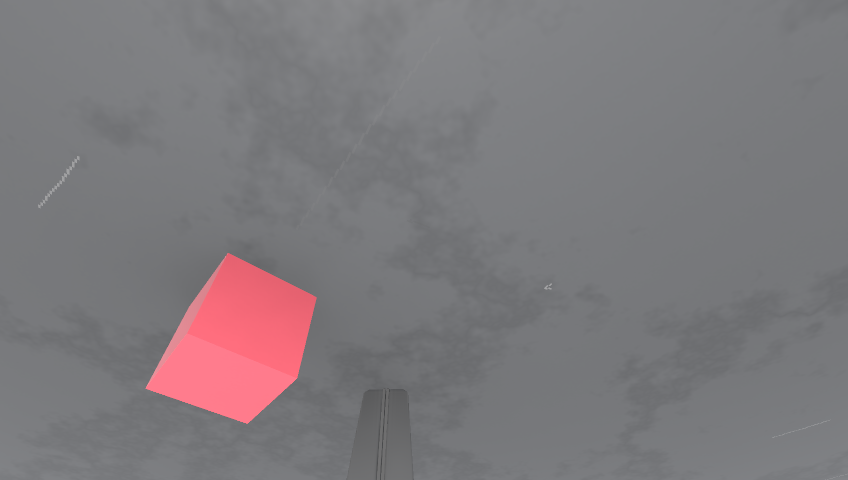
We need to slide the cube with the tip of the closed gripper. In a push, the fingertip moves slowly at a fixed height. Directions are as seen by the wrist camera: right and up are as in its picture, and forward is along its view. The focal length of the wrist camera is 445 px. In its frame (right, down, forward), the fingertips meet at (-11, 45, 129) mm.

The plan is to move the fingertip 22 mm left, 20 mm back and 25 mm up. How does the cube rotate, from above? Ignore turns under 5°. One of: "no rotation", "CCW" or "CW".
CCW
